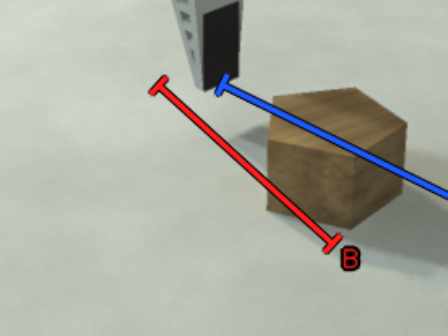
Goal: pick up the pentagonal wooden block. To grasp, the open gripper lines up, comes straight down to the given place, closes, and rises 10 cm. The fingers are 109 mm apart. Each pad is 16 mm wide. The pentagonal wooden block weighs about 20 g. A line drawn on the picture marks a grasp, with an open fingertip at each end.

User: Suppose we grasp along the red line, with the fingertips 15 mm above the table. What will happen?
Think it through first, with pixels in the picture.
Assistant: Open fingertips: [158, 85] and [332, 243]
Way in: clear.
The fingers overlap it by 11 mm from their tips.
They only catch its edge, so the first finger pushes it aside.
Answer: A finger catches its edge, and pushes it aside.
